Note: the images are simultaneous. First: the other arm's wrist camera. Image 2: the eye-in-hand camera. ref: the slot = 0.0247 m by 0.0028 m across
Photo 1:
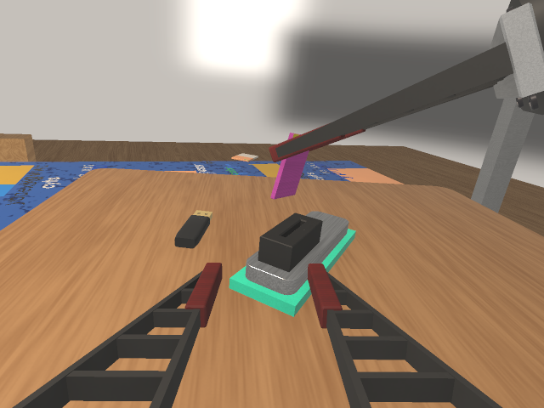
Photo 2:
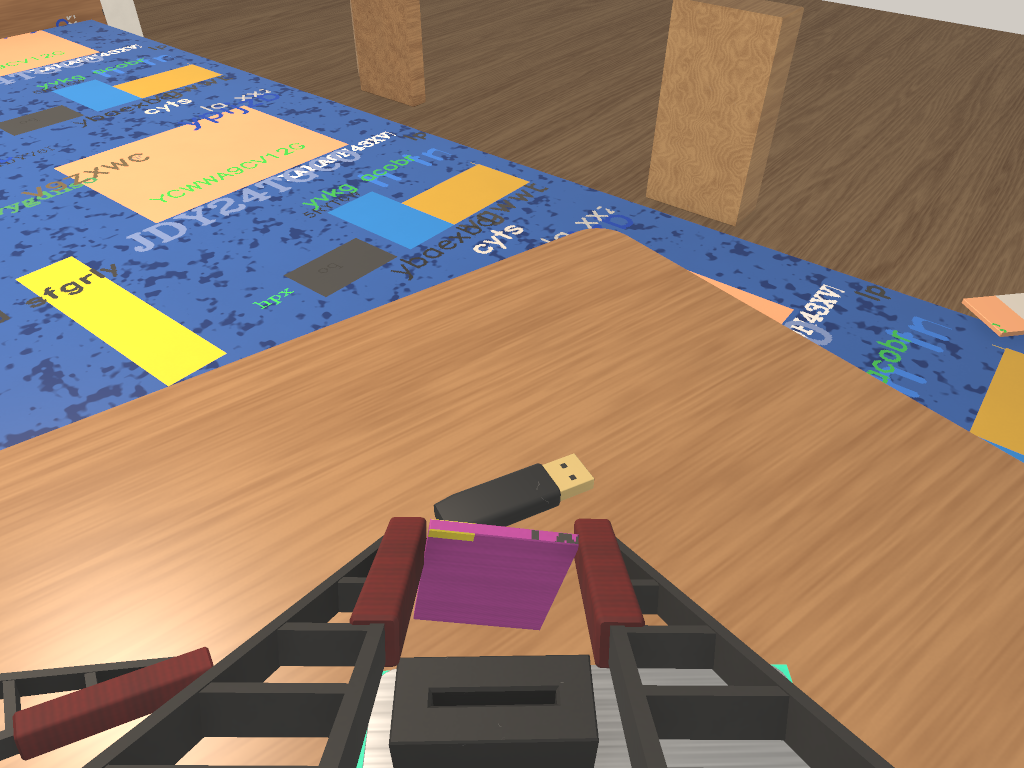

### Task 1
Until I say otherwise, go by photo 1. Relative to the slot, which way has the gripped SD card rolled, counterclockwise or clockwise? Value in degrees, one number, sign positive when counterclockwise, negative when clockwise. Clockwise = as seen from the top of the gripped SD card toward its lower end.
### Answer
-1
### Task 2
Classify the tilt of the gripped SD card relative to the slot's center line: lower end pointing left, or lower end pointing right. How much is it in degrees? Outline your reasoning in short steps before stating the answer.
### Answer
Lower end at (283, 196)
20 mm back along its center line: (295, 158)
If it were straight, that would be at (287, 158)
The difference has a component of 7.4 px right
At about 2.04 px/mm, that's 7.4 / 2.04 = 3.6 mm
Its top leans asin(3.6 / 20) = 10° that way, so its lower end points left
Answer: Left, 10 degrees
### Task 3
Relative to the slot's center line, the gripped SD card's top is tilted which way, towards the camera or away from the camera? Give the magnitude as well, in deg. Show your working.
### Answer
If it were straight, the gripped SD card would be seen about 71° from end-on
It's seen about 76° from end-on
Its top leans 76 - 71 = 5° away from the camera, so its lower end points towards the camera
Answer: Away, 5 degrees
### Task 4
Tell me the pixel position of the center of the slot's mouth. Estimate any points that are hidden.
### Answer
(293, 227)
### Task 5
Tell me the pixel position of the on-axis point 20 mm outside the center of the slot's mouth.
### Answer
(298, 191)
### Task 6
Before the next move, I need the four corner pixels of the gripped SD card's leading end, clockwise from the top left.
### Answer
(270, 198), (291, 193), (294, 195), (273, 199)
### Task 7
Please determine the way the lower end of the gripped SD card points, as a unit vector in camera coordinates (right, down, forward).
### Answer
[-0.28, 0.92, 0.27]
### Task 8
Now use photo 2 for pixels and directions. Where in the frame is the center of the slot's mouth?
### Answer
(494, 696)
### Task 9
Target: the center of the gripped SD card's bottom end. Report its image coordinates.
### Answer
(477, 619)
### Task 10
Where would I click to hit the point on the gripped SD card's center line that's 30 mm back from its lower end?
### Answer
(503, 538)
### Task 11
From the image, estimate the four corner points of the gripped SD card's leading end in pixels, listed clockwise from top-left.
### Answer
(414, 608), (539, 620), (539, 630), (413, 619)
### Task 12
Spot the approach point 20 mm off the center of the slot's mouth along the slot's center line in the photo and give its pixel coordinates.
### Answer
(493, 641)
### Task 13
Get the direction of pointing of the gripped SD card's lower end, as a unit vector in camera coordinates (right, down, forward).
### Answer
[-0.18, 0.67, 0.72]
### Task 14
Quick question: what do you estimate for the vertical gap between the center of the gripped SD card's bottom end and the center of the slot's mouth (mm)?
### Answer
16.7 mm
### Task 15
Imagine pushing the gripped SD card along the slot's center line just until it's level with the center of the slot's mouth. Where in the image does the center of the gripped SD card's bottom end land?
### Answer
(478, 665)
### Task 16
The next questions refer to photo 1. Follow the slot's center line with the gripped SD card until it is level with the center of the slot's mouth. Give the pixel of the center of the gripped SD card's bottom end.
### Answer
(280, 226)
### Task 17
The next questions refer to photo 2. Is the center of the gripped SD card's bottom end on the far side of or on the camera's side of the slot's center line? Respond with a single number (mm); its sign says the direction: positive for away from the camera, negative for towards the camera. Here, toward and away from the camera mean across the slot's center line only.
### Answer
6.6
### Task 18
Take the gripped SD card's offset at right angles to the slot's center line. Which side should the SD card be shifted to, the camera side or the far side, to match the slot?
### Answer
The camera side, 6.6 mm.
